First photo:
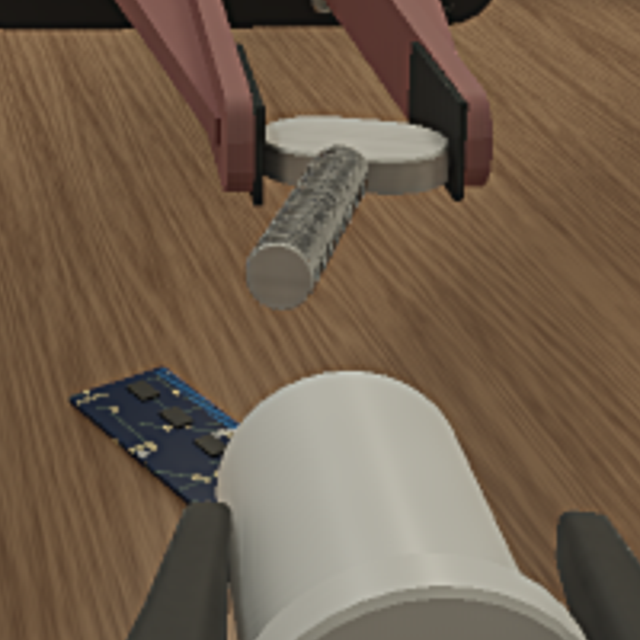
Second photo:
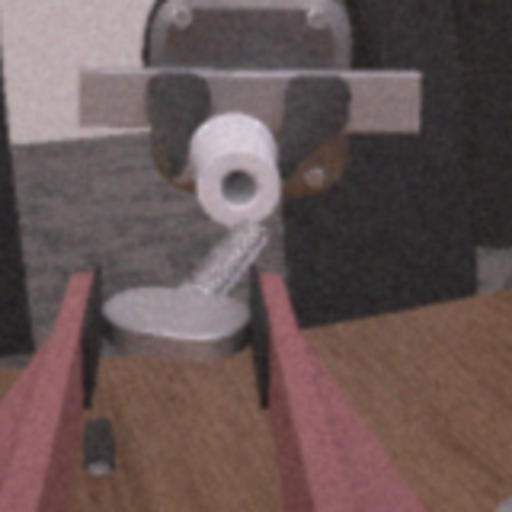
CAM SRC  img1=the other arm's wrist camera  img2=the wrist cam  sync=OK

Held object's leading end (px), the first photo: x=278, y=277
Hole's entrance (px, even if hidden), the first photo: x=339, y=482
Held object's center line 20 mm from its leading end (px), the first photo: x=325, y=199
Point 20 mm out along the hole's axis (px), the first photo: x=295, y=336
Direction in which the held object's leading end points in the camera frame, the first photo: [-0.25, 0.19, -0.95]
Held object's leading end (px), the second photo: x=250, y=235
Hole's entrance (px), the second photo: x=239, y=189
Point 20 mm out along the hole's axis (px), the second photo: x=245, y=223
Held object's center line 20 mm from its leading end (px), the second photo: x=211, y=281
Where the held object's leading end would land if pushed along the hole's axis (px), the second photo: x=240, y=184
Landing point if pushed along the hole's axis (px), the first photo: x=336, y=468

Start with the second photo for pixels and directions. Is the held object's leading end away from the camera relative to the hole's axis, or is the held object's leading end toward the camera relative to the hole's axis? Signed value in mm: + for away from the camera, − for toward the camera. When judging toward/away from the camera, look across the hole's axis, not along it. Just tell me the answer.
-0.9

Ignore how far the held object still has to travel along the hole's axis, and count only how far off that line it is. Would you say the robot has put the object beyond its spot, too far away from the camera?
No

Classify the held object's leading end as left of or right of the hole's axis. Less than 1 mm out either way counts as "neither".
neither

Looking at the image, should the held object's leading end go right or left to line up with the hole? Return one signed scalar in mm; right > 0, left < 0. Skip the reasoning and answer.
-0.4
